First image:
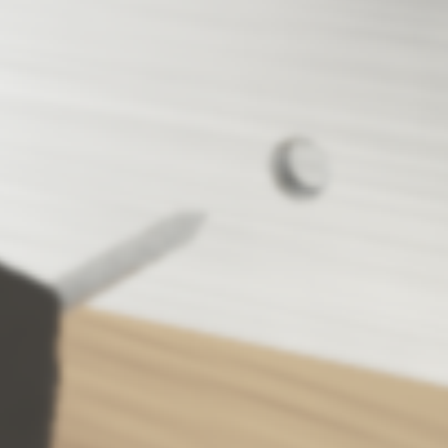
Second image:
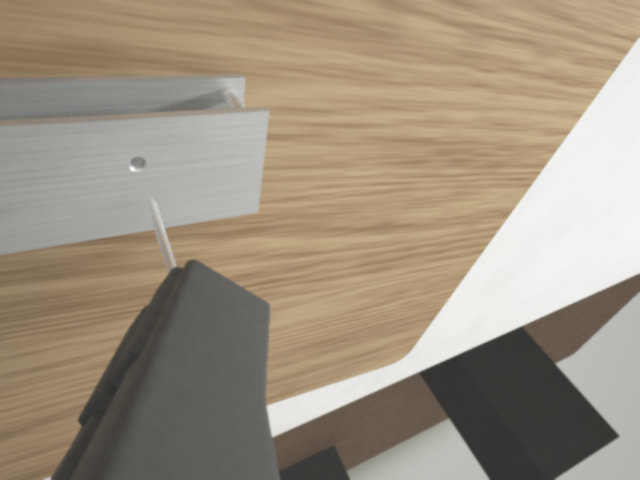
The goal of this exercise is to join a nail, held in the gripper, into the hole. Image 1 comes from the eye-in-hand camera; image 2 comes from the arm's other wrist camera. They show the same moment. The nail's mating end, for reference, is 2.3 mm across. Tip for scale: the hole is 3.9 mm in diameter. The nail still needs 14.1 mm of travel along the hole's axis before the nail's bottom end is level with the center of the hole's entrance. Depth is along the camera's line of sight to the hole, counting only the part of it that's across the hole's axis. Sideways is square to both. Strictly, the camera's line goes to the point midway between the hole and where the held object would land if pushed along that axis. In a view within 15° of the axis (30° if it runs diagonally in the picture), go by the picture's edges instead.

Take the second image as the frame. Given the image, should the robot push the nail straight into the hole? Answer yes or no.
Yes. It's lined up and straight, so push it straight in.
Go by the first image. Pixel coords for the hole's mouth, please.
(299, 169)
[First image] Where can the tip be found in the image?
(205, 214)
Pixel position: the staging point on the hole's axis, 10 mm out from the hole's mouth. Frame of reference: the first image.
(238, 204)
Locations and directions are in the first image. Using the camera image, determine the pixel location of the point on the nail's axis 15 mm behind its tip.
(89, 279)
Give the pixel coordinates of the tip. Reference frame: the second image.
(149, 196)
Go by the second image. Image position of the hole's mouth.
(137, 164)
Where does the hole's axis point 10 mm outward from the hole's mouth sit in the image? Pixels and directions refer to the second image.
(144, 185)
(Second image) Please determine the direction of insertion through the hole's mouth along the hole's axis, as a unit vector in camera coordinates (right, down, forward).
[-0.43, -0.68, 0.60]
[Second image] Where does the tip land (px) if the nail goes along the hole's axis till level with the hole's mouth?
(139, 165)
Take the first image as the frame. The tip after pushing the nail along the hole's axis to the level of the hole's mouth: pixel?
(294, 164)
